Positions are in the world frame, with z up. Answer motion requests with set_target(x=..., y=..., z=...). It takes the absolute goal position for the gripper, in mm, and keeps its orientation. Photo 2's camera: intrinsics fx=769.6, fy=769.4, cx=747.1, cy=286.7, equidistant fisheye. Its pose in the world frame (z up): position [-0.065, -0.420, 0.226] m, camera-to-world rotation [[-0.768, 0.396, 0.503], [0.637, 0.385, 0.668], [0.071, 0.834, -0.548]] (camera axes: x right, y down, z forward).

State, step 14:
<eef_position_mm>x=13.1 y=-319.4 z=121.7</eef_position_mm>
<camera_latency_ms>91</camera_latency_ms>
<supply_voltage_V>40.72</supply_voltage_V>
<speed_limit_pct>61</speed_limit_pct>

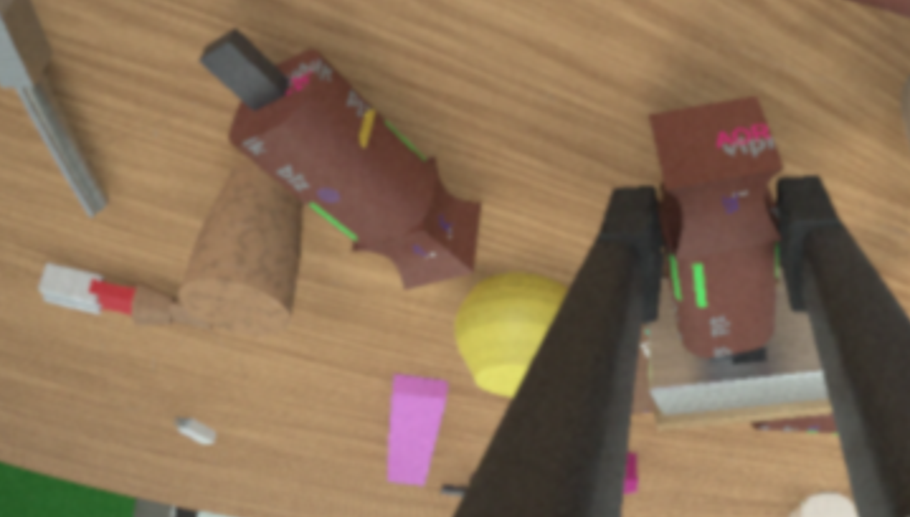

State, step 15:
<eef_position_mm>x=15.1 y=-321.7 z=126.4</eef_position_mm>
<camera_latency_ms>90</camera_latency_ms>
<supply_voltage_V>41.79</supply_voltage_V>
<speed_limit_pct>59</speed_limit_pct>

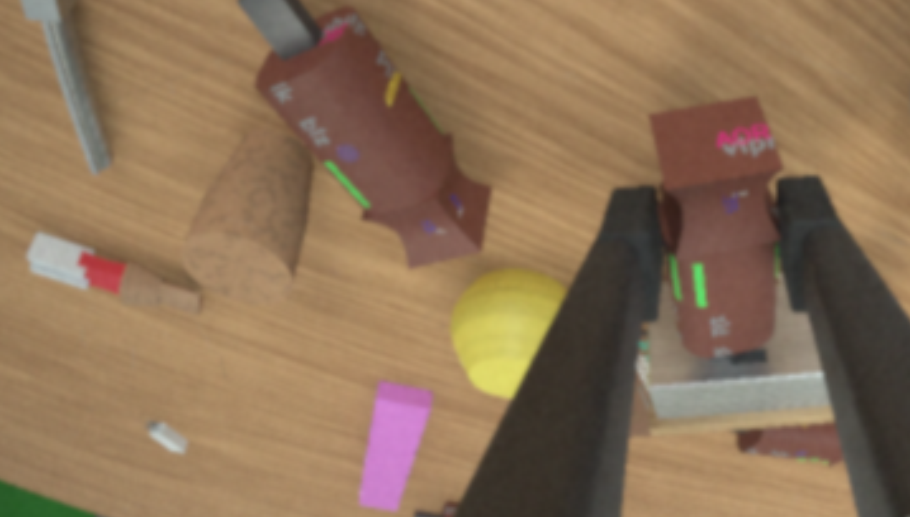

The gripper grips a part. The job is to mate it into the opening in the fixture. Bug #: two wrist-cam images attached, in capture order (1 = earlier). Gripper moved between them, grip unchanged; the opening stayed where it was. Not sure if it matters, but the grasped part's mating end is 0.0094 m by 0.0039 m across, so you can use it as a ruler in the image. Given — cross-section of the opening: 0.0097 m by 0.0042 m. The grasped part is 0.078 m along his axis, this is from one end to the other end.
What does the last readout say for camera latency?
90 ms
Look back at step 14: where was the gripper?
x=13.1 y=-319.4 z=121.7
